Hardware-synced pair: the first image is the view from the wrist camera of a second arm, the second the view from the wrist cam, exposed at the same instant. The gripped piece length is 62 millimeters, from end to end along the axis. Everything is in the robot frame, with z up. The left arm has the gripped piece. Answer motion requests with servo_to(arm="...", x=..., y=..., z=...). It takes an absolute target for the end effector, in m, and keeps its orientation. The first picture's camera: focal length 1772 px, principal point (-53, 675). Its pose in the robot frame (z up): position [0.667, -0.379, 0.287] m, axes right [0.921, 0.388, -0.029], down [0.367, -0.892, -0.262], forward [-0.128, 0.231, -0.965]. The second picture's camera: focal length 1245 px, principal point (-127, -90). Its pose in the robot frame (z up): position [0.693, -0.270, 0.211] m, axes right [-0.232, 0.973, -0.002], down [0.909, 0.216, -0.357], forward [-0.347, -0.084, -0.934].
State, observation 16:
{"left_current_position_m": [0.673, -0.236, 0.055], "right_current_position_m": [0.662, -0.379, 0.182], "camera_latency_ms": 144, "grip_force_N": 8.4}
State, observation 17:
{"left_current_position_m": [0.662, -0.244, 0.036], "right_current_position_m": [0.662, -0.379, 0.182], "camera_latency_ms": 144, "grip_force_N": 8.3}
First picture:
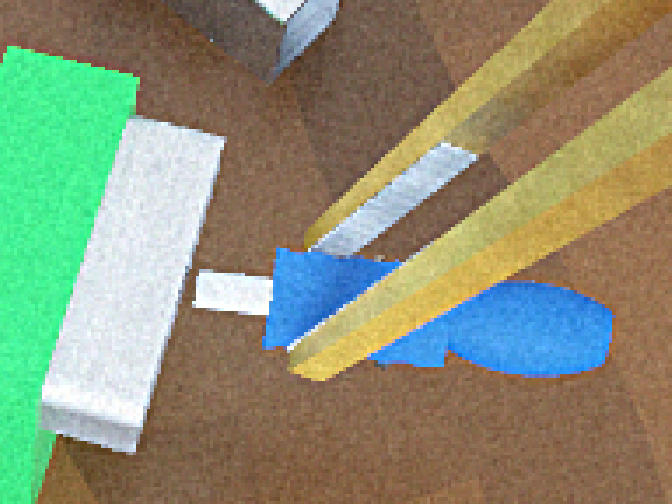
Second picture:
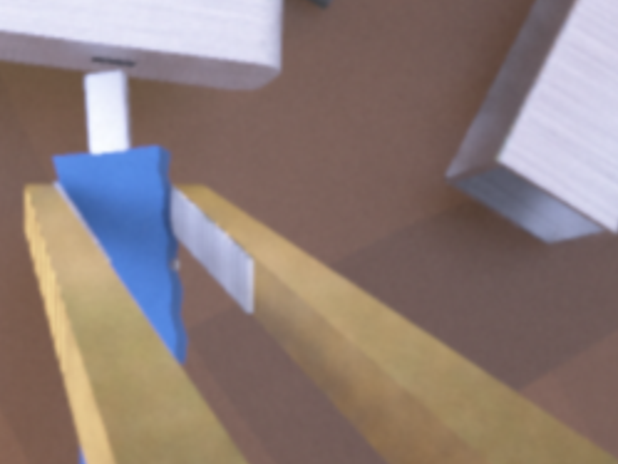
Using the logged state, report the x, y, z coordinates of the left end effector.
[0.662, -0.244, 0.036]

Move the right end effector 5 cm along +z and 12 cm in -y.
servo_to(arm="right", x=0.662, y=-0.499, z=0.232)
